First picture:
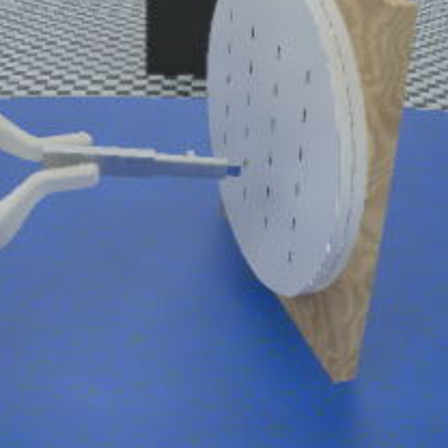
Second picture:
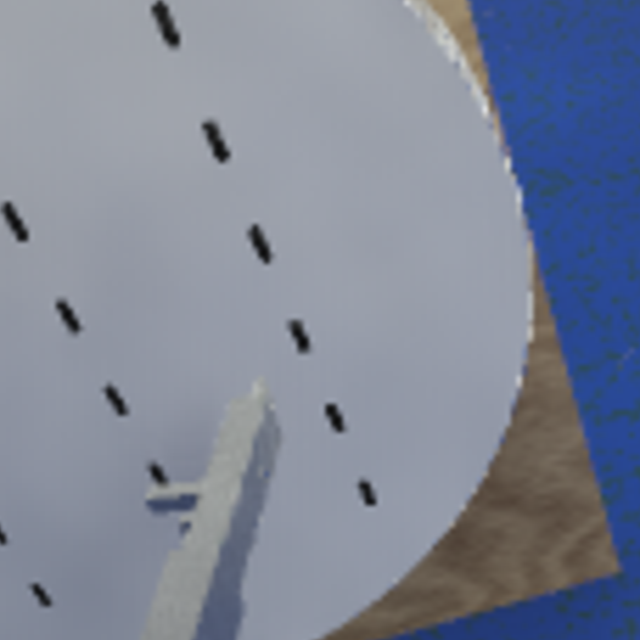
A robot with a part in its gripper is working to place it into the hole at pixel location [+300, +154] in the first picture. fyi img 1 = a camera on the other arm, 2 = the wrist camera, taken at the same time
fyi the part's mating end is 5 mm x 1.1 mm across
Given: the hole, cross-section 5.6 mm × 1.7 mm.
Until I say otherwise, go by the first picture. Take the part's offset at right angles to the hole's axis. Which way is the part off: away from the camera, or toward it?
away

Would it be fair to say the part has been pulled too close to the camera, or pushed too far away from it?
pushed

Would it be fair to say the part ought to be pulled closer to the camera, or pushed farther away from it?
pulled

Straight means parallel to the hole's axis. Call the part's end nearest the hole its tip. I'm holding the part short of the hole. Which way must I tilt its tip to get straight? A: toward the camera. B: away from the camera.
B

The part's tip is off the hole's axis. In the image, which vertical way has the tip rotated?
Down

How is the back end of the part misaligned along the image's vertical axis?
Tilted up

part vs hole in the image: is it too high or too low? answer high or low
low

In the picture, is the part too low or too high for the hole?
It's too low in the picture.

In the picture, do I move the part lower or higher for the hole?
Move it higher in the picture.
